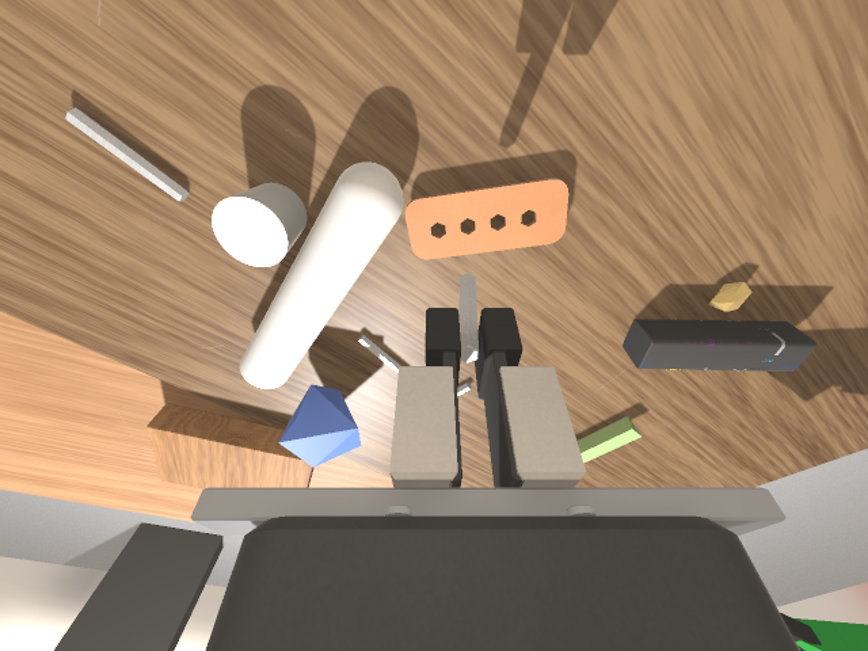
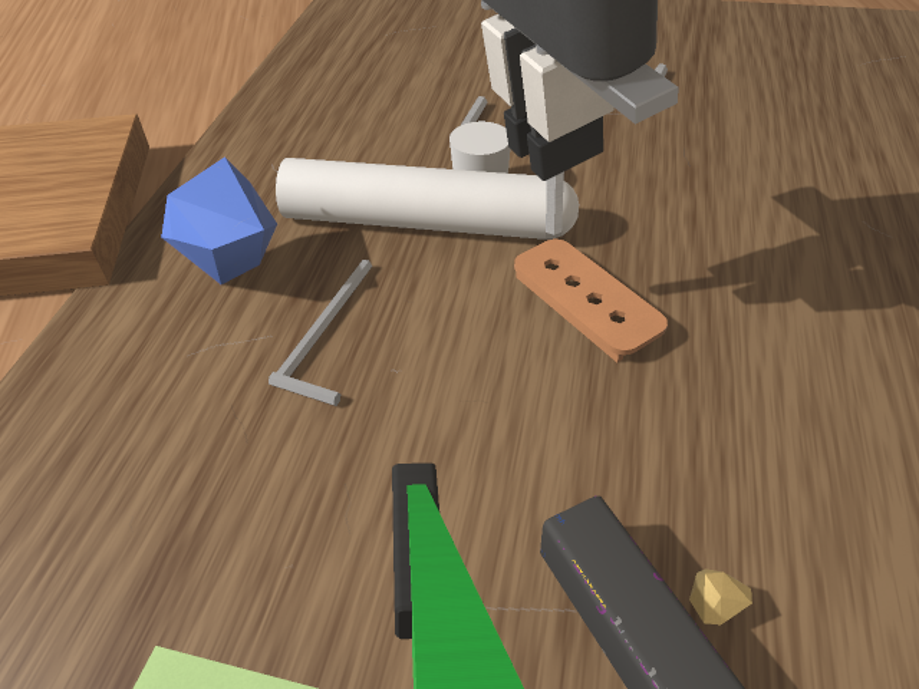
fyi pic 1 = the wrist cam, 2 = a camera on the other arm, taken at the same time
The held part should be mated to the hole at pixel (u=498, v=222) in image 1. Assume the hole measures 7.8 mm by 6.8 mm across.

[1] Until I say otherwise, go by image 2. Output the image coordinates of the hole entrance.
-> (595, 298)
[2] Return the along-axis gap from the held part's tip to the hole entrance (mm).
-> 30.5
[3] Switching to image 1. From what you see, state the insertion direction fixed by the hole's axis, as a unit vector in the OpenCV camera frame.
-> [0.03, -0.60, 0.80]
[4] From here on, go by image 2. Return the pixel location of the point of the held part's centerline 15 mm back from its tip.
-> (554, 198)
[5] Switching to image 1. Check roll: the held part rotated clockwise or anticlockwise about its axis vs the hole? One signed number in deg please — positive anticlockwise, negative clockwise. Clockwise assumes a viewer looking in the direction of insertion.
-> -9
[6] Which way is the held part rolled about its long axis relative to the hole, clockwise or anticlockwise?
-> clockwise
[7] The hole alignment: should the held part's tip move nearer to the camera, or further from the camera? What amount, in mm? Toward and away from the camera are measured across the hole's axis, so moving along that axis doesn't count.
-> 8.2 mm nearer
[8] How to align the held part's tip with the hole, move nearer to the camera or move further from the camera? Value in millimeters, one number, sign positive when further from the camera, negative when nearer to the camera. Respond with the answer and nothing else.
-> -8.2
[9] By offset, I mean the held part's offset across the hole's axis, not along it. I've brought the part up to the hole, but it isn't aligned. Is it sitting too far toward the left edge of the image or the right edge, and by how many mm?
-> The left edge, 18.0 mm
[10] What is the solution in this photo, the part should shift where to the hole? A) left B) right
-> B
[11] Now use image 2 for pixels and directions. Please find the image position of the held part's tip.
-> (553, 230)
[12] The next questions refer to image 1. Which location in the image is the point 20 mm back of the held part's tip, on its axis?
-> (467, 308)
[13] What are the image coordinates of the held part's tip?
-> (467, 280)
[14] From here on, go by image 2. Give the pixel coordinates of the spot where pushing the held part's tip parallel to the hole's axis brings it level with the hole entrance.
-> (549, 287)
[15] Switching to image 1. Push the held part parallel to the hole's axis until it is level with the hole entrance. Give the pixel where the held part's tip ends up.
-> (463, 249)
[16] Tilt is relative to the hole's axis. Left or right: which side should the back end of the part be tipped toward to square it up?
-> Right
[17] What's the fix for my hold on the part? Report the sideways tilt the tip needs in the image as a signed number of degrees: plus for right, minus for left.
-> -3°
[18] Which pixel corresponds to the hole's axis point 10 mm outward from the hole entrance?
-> (501, 230)
